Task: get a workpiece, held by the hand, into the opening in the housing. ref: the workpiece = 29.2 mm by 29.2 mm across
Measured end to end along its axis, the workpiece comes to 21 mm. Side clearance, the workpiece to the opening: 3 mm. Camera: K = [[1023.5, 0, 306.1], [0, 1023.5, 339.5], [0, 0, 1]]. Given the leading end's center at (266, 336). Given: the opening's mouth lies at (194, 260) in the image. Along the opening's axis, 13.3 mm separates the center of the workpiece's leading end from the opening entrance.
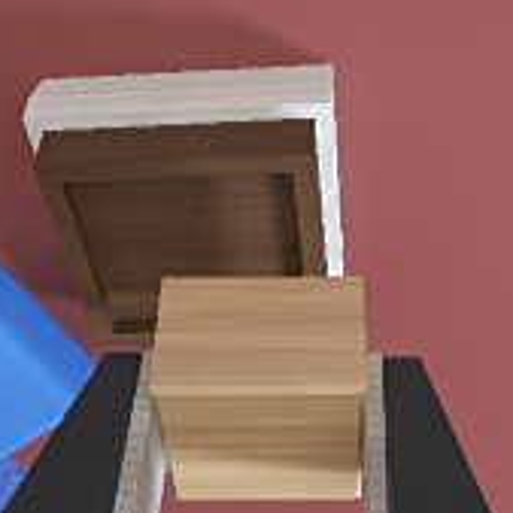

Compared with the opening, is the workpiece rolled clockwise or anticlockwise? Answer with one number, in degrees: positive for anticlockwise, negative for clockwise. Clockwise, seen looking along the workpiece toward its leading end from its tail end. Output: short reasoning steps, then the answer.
Across its leading end, its midline runs from (179, 337) to (353, 335)
Matched to the opening, that would run from (180, 340) to (353, 332)
So it's rolled about 4° clockwise
Answer: -4
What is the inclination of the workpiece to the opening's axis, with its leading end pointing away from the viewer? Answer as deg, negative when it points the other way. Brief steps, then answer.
Leading end at (266, 336)
20 mm back along its center line: (263, 442)
If it were straight, that would be at (260, 441)
The difference has a component of 1.1 px away from the viewer
At about 3.93 px/mm, that's 1.1 / 3.93 = 0.3 mm
Its tail end leans asin(0.3 / 20) = 1° that way, so its leading end points toward the viewer
Answer: -1
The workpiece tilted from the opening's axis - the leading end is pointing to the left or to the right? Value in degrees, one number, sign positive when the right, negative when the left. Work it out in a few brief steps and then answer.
Leading end at (266, 336)
20 mm back along its center line: (263, 442)
If it were straight, that would be at (260, 441)
The difference has a component of 3.3 px to the right
At about 6.89 px/mm, that's 3.3 / 6.89 = 0.5 mm
Its tail end leans asin(0.5 / 20) = 1° that way, so its leading end points to the left
Answer: -1
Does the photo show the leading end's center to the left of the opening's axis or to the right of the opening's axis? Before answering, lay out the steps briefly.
Leading end at (266, 336), opening at (194, 260)
Gap along the axis ≈ 13.3 mm
Pushed straight in, it lands at (270, 275)
Its miss has a component of 76.7 px to the right
Scale that way ≈ 6.09 px/mm
Offset = 76.7 / 6.09 = 12.6 mm
Answer: right
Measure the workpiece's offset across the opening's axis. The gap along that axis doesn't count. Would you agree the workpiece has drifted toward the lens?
No
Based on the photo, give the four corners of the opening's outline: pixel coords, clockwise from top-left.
(60, 183), (292, 172), (310, 327), (112, 334)
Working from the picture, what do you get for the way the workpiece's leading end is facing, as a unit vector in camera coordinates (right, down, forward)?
[0.00, -0.78, 0.63]
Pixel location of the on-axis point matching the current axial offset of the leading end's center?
(186, 321)
